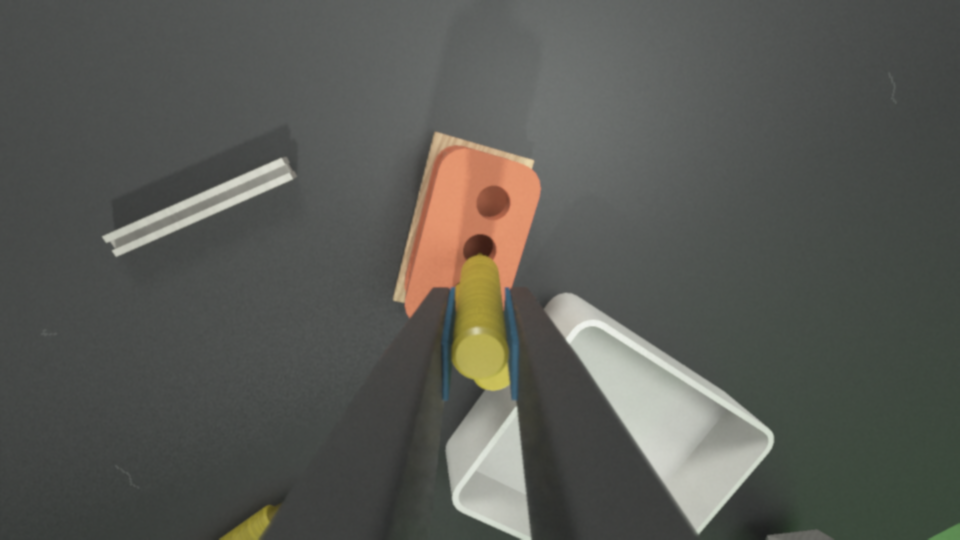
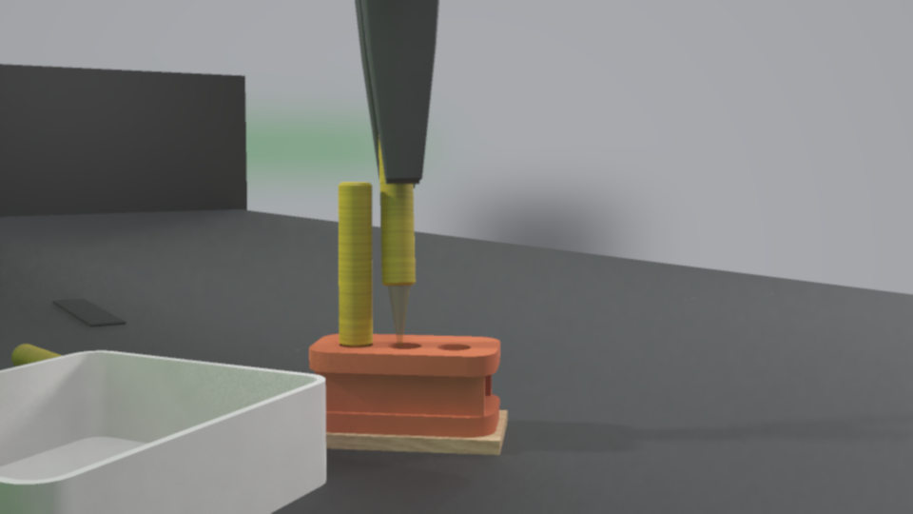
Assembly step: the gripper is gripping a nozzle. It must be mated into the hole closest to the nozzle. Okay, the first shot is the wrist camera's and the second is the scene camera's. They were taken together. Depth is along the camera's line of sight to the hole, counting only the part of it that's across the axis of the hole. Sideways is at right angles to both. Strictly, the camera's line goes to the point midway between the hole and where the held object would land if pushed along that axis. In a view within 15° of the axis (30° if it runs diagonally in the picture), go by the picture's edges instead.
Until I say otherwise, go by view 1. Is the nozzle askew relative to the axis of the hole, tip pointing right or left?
right

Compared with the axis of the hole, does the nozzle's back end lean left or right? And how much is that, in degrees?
left, 8°

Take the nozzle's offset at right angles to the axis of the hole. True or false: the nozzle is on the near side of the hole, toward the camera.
False

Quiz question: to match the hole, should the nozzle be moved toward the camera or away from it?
Toward it

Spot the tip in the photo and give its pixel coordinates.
x=480, y=255

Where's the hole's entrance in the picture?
x=479, y=250

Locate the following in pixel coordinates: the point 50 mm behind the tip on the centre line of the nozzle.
x=480, y=305

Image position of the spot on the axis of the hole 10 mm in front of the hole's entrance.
x=484, y=257

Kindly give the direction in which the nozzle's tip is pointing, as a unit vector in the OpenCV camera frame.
[0.00, -0.29, 0.96]

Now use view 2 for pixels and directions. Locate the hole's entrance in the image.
x=404, y=345

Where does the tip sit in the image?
x=399, y=345

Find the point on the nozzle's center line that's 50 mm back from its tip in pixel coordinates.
x=396, y=204

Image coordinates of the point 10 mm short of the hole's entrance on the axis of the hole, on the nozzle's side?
x=404, y=318

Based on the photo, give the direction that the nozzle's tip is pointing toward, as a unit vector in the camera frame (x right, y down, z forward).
[0.02, 1.00, -0.05]

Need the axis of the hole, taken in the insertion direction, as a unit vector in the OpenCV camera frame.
[-0.01, 0.99, 0.10]

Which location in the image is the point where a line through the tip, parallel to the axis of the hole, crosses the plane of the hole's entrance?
x=399, y=346

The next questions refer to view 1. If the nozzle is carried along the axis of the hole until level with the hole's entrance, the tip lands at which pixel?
x=479, y=255
